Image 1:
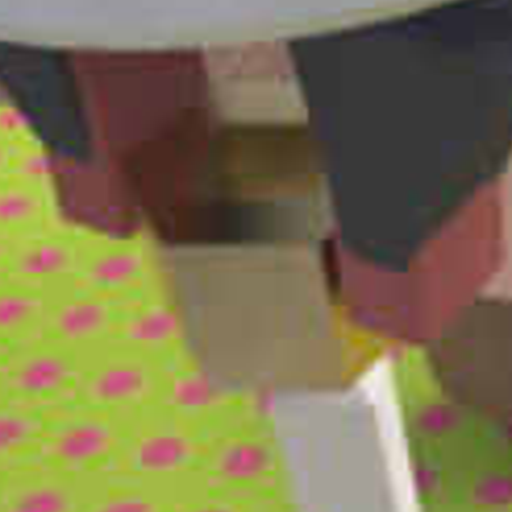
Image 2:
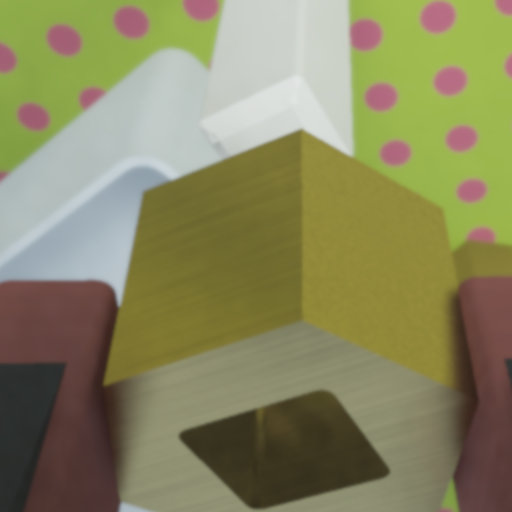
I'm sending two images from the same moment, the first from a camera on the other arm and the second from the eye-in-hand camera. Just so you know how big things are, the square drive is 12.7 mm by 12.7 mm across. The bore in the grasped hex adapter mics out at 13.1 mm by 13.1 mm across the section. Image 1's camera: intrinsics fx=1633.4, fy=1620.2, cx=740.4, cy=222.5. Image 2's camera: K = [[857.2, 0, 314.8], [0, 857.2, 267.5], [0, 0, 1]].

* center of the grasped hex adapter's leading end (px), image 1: (302, 306)
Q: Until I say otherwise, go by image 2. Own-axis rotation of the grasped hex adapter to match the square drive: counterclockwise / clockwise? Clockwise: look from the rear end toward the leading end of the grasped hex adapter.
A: counterclockwise
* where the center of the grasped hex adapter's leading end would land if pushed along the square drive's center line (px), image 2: (293, 181)
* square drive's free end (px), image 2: (276, 154)
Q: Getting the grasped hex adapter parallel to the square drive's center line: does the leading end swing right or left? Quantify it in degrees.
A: right, 2°
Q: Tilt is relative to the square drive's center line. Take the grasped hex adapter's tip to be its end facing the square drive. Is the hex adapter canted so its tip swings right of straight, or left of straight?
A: Left
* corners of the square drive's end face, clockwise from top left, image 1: (288, 334), (372, 329), (363, 388), (276, 393)
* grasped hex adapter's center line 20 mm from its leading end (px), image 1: (269, 175)
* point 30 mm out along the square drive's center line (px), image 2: (258, 369)
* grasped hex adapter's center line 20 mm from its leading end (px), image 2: (287, 430)
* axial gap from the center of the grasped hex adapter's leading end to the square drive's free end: 12.8 mm
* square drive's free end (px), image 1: (325, 360)
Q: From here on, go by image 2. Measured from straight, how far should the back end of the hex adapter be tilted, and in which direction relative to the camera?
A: 2°, toward the camera
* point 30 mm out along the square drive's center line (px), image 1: (280, 169)
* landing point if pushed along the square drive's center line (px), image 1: (320, 383)
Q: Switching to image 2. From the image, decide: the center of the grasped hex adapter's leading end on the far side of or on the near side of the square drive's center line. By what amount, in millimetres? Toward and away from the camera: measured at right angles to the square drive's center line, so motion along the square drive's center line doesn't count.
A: far side, 3.4 mm
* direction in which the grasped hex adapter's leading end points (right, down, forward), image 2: [-0.01, -0.70, 0.72]
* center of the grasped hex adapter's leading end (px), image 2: (289, 260)
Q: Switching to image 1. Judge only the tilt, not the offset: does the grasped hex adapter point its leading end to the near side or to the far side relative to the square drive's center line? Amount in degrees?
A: far side, 3°
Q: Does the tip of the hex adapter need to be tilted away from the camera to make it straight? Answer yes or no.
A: no
